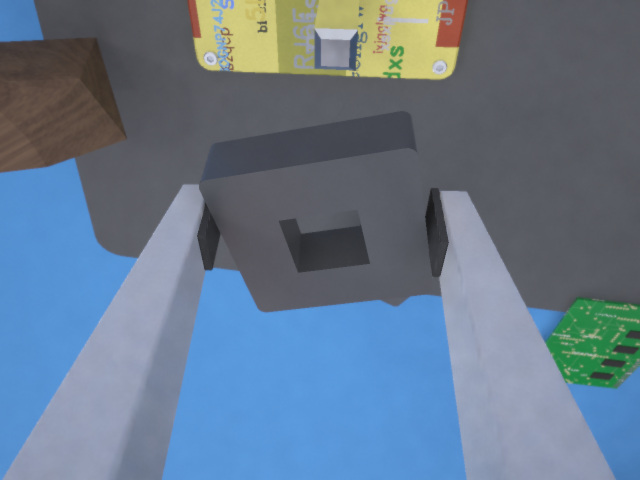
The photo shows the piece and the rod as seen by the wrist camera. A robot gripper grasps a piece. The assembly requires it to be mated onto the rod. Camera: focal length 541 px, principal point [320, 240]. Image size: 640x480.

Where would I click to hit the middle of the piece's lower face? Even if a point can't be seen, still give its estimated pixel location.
[327, 203]
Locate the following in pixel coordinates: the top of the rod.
[335, 53]
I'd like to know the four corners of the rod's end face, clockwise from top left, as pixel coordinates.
[321, 38], [350, 40], [348, 67], [320, 66]
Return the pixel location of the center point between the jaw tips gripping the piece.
[324, 202]
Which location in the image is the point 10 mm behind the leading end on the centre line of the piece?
[326, 235]
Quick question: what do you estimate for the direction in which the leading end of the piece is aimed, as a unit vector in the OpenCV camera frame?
[0.03, -0.71, 0.70]
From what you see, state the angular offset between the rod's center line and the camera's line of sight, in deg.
26
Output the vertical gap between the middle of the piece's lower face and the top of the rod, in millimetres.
50.5
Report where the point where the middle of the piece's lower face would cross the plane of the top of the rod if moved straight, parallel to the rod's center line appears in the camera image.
[337, 88]
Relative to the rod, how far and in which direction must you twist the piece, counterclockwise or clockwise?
Twist it 13° clockwise.
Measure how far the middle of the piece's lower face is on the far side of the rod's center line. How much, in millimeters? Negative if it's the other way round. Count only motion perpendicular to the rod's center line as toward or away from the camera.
10.4
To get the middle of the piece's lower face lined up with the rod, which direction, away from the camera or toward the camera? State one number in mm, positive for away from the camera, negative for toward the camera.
-10.4
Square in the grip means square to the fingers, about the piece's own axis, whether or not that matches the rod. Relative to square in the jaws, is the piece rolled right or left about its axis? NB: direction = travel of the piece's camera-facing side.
left
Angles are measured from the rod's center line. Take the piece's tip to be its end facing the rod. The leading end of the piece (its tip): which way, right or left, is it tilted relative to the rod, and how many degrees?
Left, 2°
